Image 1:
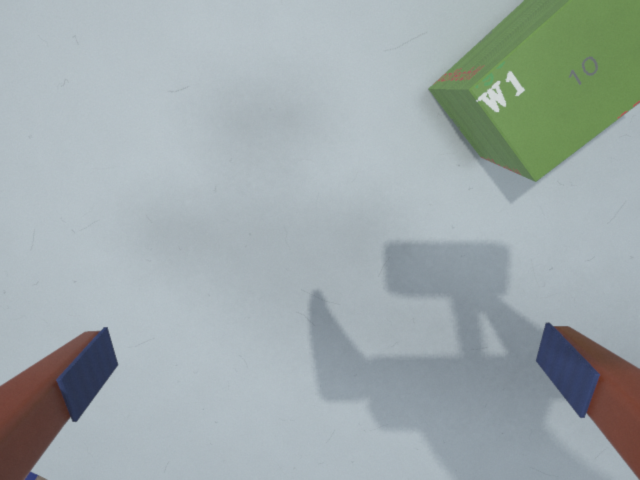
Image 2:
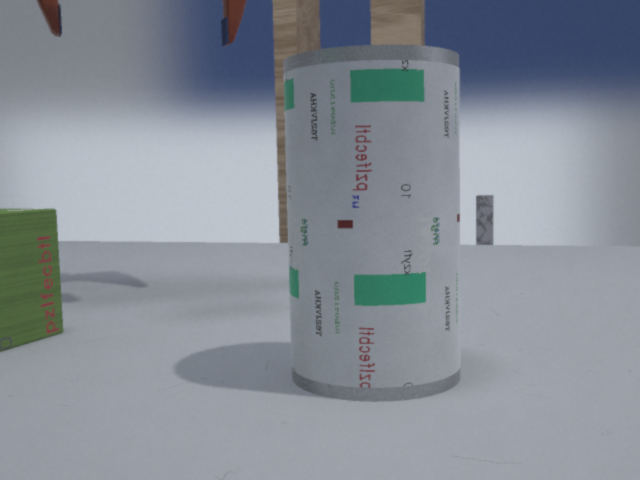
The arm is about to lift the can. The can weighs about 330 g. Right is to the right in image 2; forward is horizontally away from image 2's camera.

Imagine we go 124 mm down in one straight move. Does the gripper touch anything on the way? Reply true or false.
false
